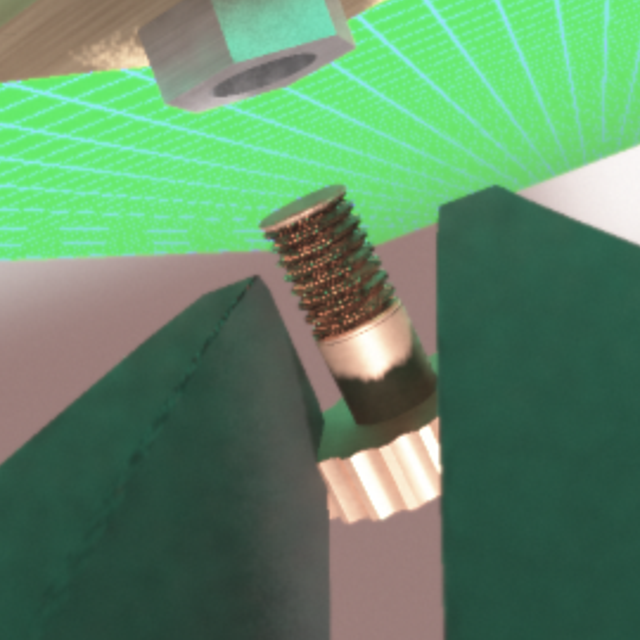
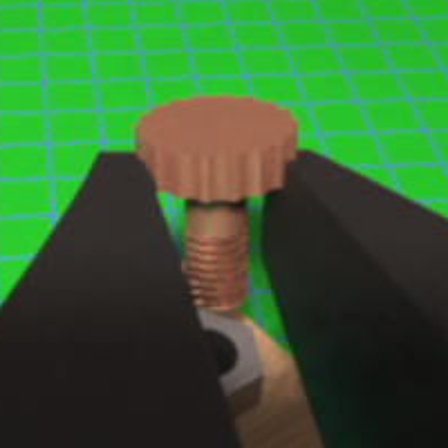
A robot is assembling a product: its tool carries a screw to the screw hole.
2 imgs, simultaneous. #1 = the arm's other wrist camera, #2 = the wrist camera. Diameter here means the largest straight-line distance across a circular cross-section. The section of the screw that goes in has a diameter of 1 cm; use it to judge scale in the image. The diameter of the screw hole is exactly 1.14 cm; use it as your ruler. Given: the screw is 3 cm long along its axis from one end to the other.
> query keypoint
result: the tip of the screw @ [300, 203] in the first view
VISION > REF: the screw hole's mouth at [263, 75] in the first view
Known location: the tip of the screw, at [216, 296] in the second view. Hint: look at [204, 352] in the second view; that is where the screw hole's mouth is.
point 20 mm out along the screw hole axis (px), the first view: [332, 263]
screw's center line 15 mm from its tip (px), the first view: [364, 334]
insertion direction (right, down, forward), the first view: [-0.35, -0.94, 0.03]
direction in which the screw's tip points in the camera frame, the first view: [-0.42, -0.88, -0.20]
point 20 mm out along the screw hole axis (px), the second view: [214, 266]
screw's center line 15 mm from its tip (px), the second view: [215, 212]
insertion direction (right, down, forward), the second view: [0.00, 0.76, 0.65]
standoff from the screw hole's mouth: 13 mm
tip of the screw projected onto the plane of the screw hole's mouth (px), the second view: [209, 352]
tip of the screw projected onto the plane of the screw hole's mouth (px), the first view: [254, 79]

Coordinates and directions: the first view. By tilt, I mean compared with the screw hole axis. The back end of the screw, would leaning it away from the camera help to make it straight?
No

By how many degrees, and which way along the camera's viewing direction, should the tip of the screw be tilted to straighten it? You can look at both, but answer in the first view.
13° away from the camera

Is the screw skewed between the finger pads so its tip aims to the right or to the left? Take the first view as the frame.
left

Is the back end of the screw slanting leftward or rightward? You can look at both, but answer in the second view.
It slants leftward.

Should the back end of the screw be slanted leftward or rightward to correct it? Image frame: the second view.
It should be slanted rightward.
